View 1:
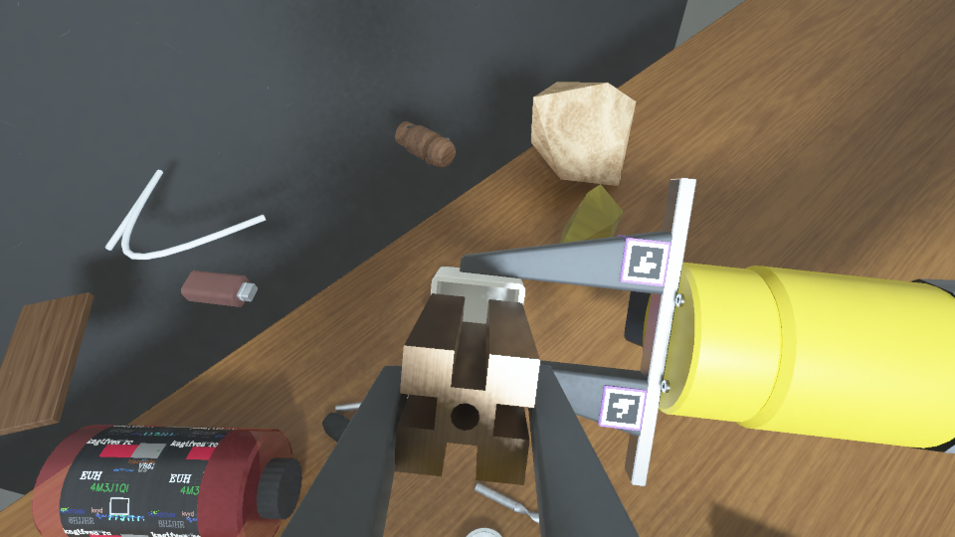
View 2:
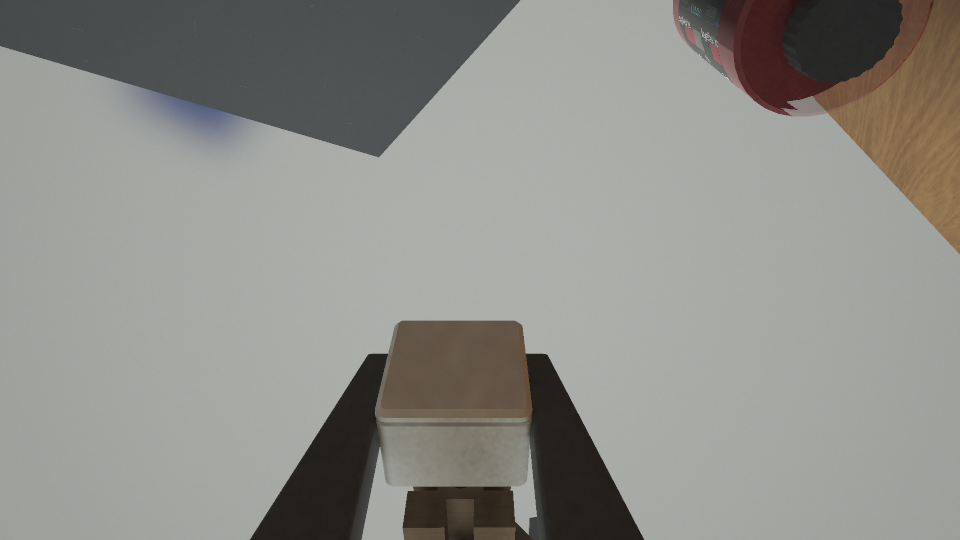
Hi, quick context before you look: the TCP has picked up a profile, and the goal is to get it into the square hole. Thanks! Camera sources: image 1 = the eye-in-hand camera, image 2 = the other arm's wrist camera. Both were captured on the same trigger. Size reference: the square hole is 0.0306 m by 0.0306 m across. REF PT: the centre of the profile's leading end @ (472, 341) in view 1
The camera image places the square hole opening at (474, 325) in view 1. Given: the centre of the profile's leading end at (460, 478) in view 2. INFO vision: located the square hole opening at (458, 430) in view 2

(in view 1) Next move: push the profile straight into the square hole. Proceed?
Yes. It's lined up and straight, so push it straight in.

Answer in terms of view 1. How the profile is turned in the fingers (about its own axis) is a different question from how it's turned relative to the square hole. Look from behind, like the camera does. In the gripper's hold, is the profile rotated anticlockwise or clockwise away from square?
It's rotated clockwise by 7 degrees.

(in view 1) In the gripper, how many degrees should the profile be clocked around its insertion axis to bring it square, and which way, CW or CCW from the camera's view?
7° CCW
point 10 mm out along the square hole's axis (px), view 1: (473, 332)
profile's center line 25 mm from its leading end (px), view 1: (469, 367)
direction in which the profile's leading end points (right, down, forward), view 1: [0.02, -0.15, 0.99]
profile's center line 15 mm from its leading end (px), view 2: (462, 510)
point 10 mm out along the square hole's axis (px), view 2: (459, 455)
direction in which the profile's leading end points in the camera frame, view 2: [-0.01, -0.86, -0.51]
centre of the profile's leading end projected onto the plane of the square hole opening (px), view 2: (459, 430)
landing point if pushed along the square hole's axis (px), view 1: (474, 325)
